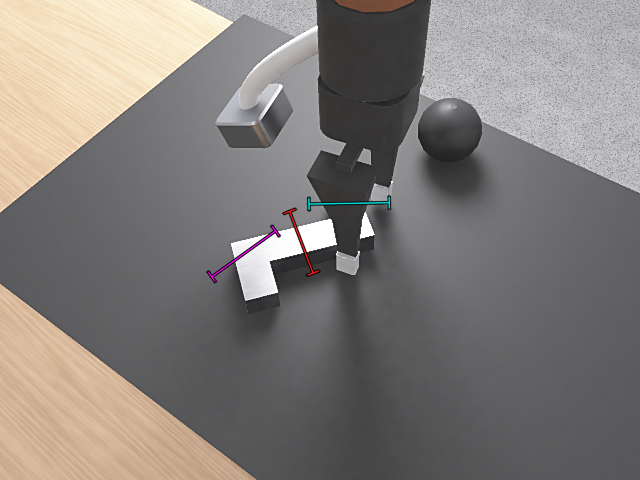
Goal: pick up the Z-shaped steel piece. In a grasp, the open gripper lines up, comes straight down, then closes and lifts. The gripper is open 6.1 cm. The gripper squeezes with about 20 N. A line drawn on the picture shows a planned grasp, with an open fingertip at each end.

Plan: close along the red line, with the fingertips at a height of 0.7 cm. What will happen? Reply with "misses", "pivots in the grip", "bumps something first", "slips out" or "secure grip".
secure grip
